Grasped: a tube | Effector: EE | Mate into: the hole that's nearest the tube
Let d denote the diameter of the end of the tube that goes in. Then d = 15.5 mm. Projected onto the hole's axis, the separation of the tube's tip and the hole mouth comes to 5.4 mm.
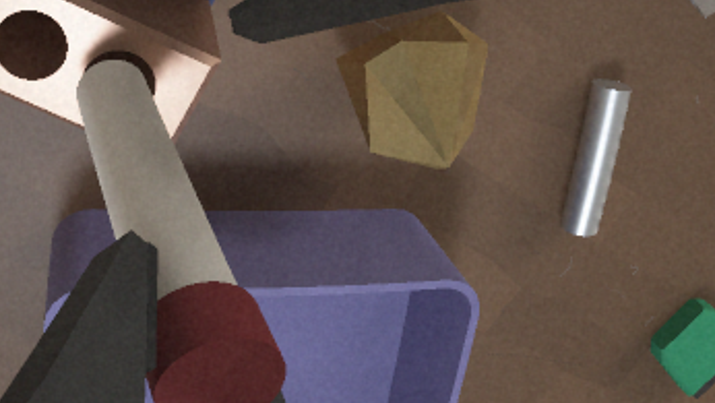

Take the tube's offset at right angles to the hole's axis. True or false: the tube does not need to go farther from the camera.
False
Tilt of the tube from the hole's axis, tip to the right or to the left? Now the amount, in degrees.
left, 12 degrees
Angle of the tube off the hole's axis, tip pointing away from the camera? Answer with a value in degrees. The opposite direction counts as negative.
-3
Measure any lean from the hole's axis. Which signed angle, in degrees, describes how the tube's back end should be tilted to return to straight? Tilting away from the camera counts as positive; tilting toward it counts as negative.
-3°
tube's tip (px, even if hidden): (110, 89)
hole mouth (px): (118, 85)
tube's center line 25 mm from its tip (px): (132, 150)
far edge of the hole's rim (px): (115, 118)
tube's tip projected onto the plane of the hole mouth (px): (111, 79)
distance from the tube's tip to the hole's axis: 2.1 mm
